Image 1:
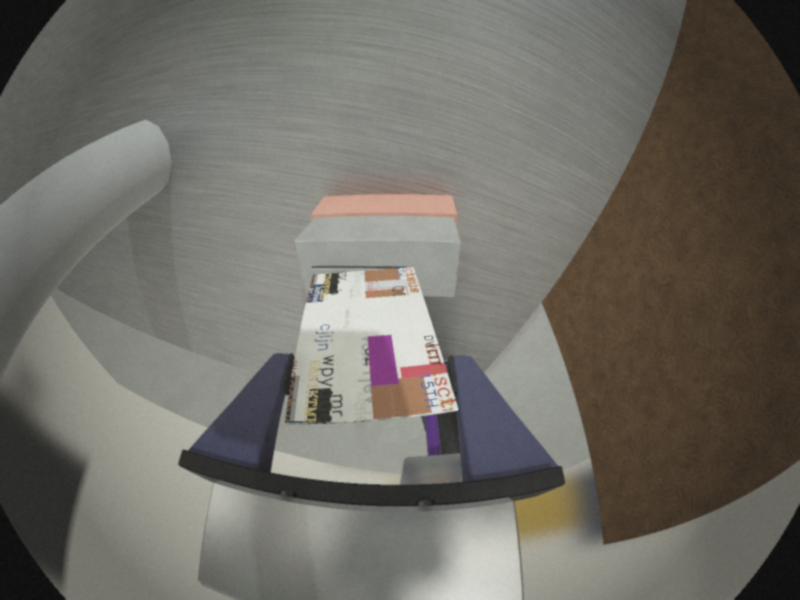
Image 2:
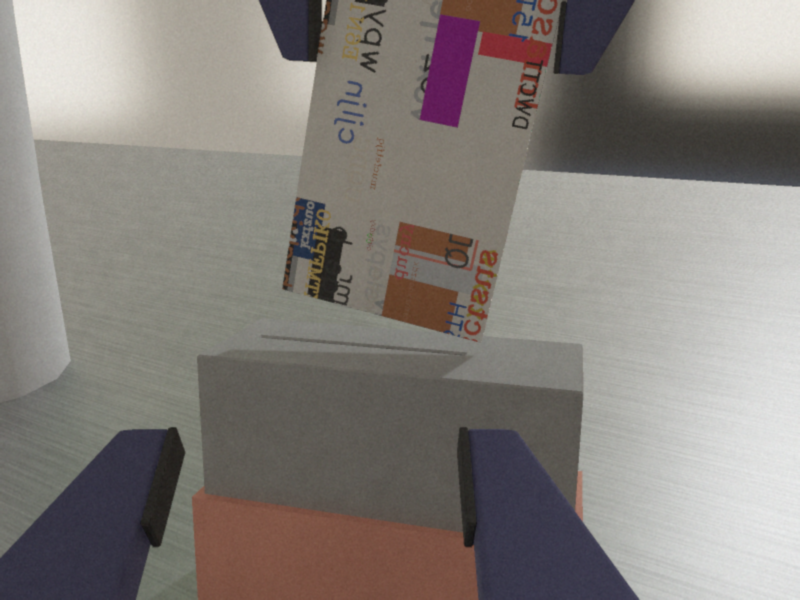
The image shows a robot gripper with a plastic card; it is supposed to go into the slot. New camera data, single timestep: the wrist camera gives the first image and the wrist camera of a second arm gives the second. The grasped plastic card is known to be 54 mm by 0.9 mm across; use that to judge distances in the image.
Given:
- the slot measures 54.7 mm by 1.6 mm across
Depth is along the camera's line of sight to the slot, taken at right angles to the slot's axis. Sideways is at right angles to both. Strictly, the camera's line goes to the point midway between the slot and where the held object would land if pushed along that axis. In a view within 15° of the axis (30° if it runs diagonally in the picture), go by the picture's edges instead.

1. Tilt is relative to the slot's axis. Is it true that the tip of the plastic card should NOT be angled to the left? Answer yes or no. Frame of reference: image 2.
yes
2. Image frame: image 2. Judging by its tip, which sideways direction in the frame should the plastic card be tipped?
Right
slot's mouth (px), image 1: [357, 267]
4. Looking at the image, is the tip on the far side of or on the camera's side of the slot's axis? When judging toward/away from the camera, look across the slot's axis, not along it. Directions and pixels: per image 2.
far side
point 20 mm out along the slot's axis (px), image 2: [358, 268]
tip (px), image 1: [362, 271]
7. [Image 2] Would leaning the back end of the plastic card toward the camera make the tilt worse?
Yes
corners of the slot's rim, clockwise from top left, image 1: [312, 266], [405, 267], [405, 269], [313, 269]
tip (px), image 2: [378, 315]
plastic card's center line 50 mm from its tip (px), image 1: [365, 338]
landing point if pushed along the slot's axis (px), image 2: [378, 343]
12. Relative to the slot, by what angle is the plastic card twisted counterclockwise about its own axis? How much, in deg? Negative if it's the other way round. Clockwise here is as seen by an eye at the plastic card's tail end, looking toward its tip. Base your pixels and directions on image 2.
-1
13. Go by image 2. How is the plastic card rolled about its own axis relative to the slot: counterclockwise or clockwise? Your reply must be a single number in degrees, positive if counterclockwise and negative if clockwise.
-1
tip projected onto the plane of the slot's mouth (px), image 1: [365, 264]
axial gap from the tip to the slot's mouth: 7.6 mm
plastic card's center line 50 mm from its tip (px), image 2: [417, 117]
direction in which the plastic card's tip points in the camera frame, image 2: [-0.19, 0.95, 0.26]
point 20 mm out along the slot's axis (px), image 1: [350, 288]
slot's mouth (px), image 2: [358, 344]
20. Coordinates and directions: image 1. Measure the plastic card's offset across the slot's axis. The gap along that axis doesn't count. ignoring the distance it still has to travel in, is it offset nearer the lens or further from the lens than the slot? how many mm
nearer the lens, 3.9 mm
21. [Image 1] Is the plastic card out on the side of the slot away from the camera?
No
